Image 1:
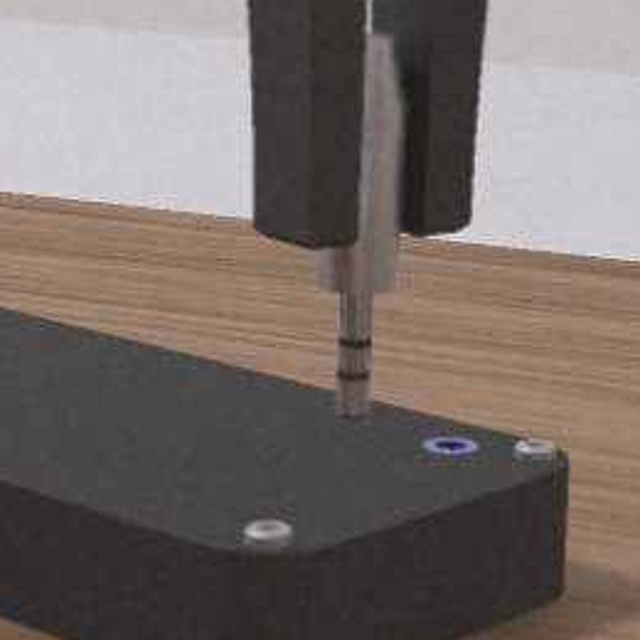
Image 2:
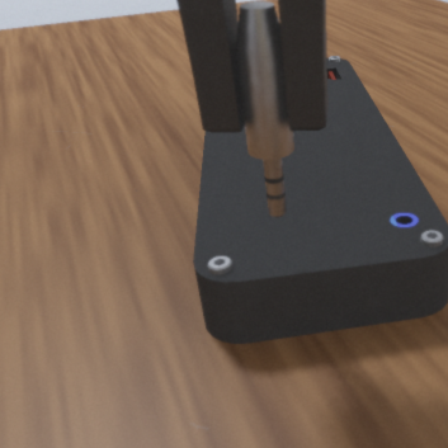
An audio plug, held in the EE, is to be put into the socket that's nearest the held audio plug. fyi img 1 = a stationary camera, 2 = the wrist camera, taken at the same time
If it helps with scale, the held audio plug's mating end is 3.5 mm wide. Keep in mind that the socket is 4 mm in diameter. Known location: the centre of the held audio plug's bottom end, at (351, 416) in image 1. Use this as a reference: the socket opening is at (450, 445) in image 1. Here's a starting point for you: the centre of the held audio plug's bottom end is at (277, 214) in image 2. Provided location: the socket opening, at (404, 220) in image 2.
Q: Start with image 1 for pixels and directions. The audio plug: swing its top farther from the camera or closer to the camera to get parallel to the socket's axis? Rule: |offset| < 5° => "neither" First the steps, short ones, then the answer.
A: Lower end at (351, 416)
30 mm back along its center line: (364, 133)
If it were straight, that would be at (358, 132)
The difference has a component of 0.6 px closer to the camera
At about 1.42 px/mm, that's 0.6 / 1.42 = 0.4 mm
Its top leans asin(0.4 / 30) = 1° that way, so its lower end points farther from the camera
Final answer: neither
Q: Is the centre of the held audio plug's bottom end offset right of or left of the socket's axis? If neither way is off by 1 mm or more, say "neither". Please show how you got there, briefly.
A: Lower end at (351, 416), socket at (450, 445)
Gap along the axis ≈ 10.7 mm
Pushed straight in, it lands at (349, 514)
Its miss has a component of 98.9 px left
Scale that way ≈ 8.99 px/mm
Offset = 98.9 / 8.99 = 11.0 mm
Final answer: left
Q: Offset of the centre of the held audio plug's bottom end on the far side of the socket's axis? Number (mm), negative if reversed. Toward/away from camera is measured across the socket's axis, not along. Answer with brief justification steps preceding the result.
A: Image 1: lower end at (351, 416), socket at (450, 445)
Image 2: lower end at (277, 214), socket at (404, 220)
Let g be the gap along the axis, d the offset away from image 1's camera, and s the offset to the right in image 1
s ≈ -11.0 mm
In image 1 it looks 2.8 mm out along the axis: 0.96 g + 0.27 d + 0.01 s = 2.8
In image 2 it looks -24.7 mm across the axis (right is positive): 0.57 d + 0.82 s = -24.7
Solving: g = 10.8 mm, d = -27.5 mm
Final answer: -27.5
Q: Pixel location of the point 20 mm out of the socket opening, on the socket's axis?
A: (456, 278)
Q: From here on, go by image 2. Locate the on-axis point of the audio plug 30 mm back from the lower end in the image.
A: (262, 64)
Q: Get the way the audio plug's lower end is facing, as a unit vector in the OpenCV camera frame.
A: [0.01, 0.87, 0.50]
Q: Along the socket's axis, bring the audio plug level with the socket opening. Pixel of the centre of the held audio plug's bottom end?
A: (282, 259)
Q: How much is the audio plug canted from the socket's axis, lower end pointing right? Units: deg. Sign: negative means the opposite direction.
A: 0
